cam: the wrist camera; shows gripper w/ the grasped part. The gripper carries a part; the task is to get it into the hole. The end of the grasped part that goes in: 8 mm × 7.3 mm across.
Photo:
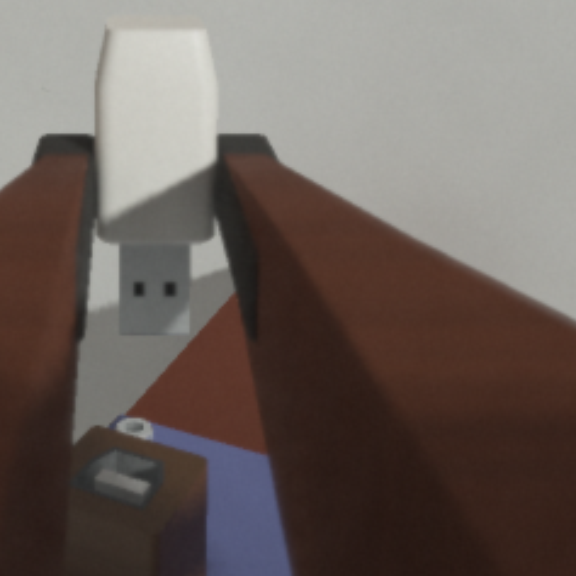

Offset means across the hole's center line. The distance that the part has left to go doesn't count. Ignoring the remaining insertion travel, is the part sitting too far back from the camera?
Yes.
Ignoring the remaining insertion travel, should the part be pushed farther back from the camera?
No.
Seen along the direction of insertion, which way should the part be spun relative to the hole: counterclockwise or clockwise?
It should be spun clockwise.
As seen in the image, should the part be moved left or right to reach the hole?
Left
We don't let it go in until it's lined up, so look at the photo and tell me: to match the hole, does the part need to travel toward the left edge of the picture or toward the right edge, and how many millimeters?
Toward the left edge, 4 mm
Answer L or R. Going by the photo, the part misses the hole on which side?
R
